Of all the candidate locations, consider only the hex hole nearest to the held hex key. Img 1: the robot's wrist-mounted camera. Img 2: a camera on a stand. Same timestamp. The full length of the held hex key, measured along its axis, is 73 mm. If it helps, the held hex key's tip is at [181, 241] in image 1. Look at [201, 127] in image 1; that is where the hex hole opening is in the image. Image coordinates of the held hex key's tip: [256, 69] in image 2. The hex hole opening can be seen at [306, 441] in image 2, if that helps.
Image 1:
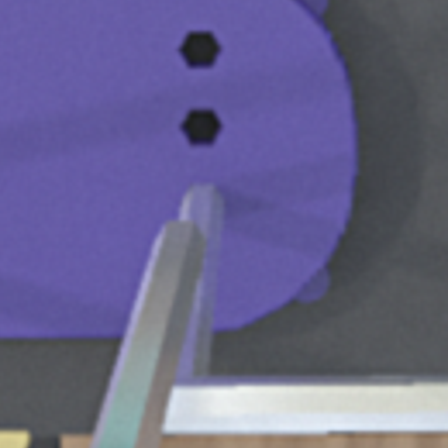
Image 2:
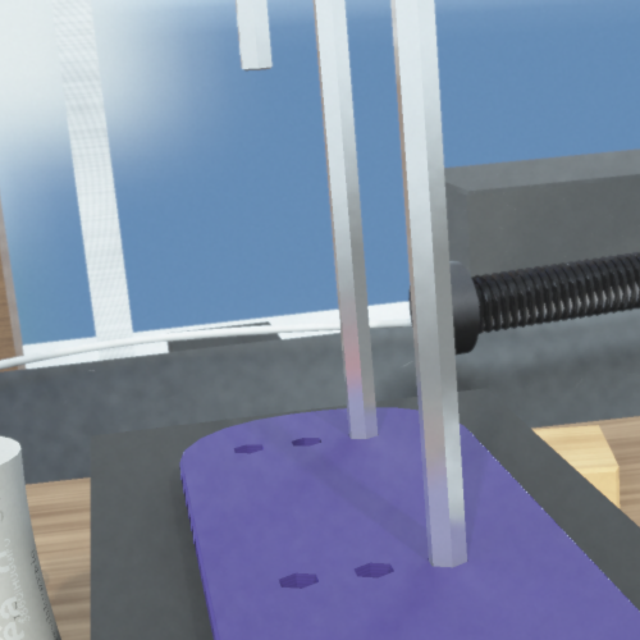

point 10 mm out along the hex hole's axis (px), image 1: [198, 148]
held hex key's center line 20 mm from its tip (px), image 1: [162, 311]
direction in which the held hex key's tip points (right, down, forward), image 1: [0.04, -0.22, 0.98]
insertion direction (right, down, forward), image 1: [0.00, -0.21, 0.98]
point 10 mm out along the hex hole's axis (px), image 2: [300, 375]
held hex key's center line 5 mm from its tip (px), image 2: [253, 30]
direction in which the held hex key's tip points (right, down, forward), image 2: [0.06, 0.94, 0.33]
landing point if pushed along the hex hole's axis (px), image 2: [292, 443]
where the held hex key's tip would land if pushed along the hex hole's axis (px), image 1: [201, 108]
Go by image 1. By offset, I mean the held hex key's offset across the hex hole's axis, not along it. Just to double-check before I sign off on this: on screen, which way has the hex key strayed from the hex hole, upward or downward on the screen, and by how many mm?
Upward, 2.1 mm
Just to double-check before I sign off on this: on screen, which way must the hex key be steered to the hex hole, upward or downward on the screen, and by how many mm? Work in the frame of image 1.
Downward, 2.1 mm
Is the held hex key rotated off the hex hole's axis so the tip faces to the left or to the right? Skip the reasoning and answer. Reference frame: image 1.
right
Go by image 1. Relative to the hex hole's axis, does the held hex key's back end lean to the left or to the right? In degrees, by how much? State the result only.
left, 2°
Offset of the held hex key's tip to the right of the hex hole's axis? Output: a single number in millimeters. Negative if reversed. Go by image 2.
-2.1
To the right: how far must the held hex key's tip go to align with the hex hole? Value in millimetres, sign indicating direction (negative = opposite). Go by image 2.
2.1
